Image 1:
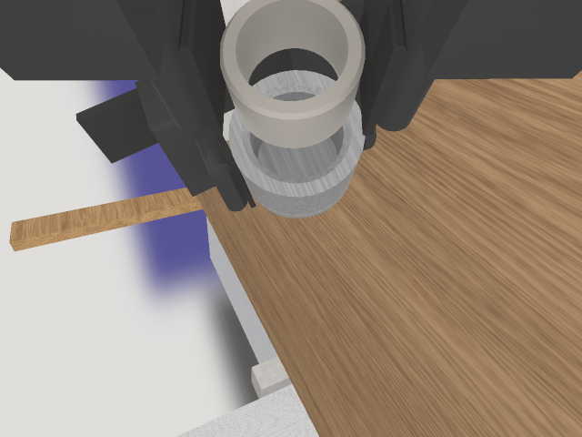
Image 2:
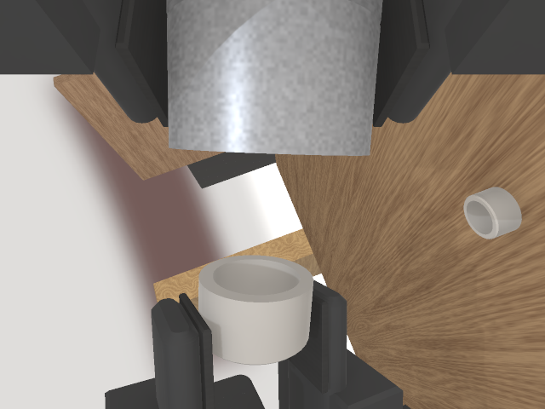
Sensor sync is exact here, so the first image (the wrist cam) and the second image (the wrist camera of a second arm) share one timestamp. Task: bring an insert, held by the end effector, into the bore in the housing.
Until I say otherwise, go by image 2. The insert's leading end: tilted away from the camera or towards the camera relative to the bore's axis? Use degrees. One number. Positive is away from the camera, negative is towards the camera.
-2
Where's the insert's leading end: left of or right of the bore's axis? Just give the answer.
left
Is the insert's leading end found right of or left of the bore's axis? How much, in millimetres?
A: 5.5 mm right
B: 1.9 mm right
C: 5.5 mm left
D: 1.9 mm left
D
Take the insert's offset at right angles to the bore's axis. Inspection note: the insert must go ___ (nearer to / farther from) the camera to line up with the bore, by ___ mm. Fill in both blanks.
Nearer to, 3.7 mm
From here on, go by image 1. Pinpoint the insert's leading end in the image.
(293, 90)
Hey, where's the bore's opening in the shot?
(296, 131)
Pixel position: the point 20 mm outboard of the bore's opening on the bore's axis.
(295, 93)
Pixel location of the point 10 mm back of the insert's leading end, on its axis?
(292, 62)
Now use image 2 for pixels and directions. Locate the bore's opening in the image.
(269, 150)
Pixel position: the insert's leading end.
(256, 275)
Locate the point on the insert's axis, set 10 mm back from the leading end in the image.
(254, 315)
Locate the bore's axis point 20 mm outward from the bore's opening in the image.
(266, 245)
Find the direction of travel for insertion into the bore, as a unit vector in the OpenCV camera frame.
[0.04, -0.98, -0.17]
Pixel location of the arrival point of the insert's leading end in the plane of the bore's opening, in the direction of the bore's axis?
(260, 150)
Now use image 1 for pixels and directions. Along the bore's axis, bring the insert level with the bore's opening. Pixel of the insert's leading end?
(296, 144)
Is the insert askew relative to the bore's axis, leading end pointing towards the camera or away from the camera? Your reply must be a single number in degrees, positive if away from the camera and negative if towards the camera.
2
